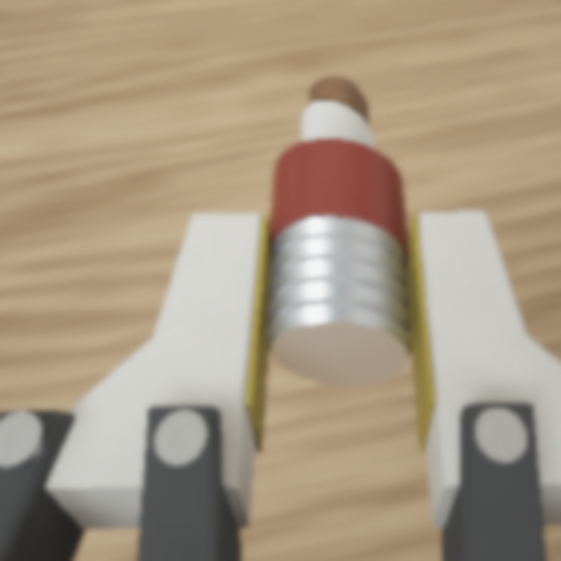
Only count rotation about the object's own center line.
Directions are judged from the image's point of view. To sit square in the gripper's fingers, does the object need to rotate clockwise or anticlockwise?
clockwise

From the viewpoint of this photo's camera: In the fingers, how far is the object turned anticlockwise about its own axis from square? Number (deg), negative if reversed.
30.0

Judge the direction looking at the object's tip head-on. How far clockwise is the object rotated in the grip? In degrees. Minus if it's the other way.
30.0
